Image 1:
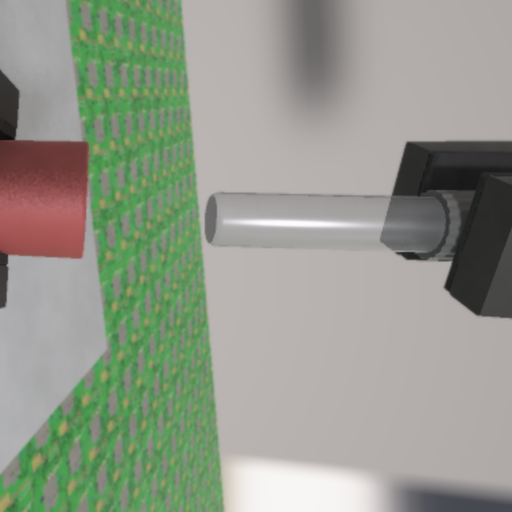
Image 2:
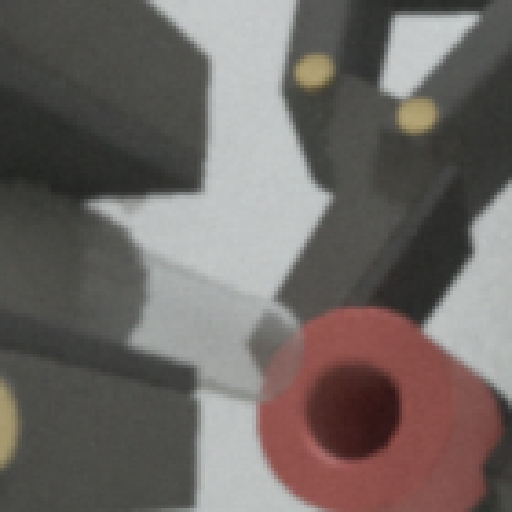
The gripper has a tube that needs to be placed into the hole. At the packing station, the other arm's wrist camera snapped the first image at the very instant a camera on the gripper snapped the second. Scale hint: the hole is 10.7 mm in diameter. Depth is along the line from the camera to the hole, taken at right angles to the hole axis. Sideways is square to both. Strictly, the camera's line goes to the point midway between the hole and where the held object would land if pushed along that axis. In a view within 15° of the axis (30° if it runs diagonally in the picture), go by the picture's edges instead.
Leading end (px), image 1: (210, 219)
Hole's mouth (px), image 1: (86, 200)
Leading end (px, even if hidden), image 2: (258, 352)
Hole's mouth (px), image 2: (351, 410)
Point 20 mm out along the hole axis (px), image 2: (286, 376)
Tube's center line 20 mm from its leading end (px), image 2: (169, 321)
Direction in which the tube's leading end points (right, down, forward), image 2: [0.45, 0.07, 0.89]
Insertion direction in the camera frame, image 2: [0.44, 0.14, 0.89]
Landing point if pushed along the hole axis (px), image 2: (334, 392)
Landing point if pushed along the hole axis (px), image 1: (85, 214)

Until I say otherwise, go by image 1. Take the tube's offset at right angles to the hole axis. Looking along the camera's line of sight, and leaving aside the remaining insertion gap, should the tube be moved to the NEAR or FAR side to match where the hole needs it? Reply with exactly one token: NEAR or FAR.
FAR

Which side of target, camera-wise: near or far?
Near.

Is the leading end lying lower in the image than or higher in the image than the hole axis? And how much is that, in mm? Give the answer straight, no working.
2.5 mm lower

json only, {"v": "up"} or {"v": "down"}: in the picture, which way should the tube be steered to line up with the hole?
{"v": "up"}

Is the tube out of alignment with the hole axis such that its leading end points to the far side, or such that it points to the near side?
Near side

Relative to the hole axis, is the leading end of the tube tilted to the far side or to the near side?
Near side
